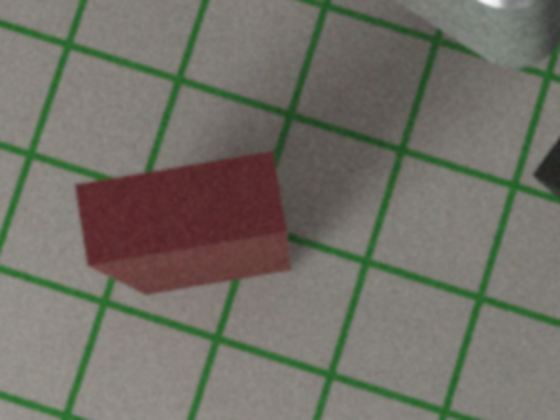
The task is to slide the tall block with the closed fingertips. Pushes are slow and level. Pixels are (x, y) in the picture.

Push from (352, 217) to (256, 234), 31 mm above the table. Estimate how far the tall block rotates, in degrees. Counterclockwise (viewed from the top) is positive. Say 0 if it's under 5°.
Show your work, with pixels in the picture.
In the picture, it goes mostly left.
The center of mass is at (199, 233). Projected to the push's height, it's at (206, 243).
The push's line passes through the center of mass.
Pushing left, through the center of mass, slides it with almost no turn.
Answer: 0
